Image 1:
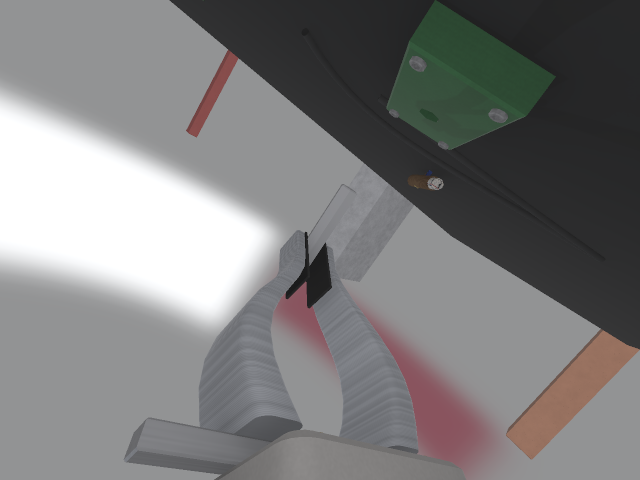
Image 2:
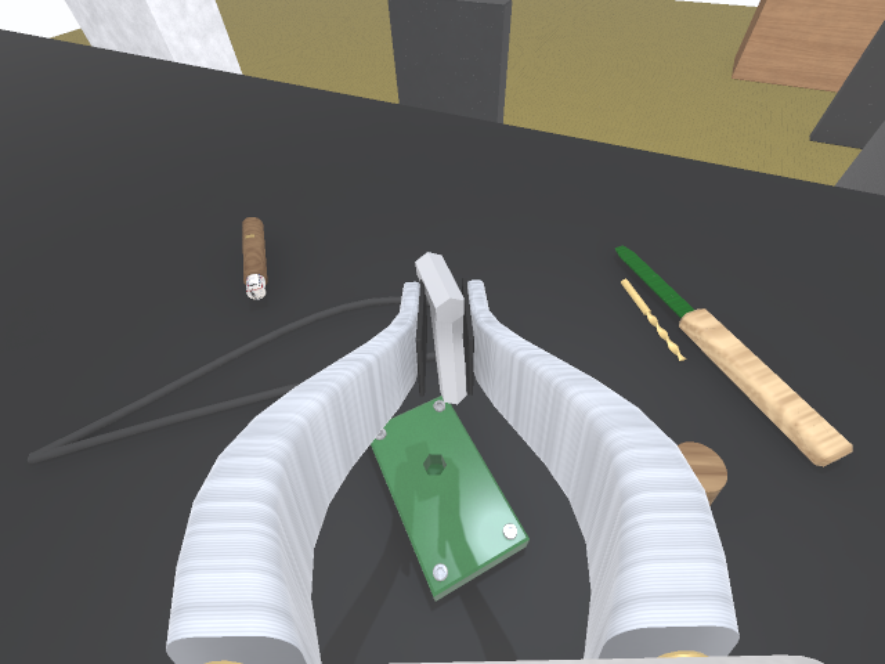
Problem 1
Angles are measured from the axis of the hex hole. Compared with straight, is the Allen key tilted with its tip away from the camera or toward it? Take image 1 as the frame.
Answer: It's tilted with its tip toward the camera.
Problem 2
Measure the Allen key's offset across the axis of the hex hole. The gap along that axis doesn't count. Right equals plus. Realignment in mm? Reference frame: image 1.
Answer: 11.4 mm
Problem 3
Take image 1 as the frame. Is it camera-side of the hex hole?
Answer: No.
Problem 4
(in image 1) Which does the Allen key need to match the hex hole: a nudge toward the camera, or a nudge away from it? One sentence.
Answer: It needs a nudge toward the camera.
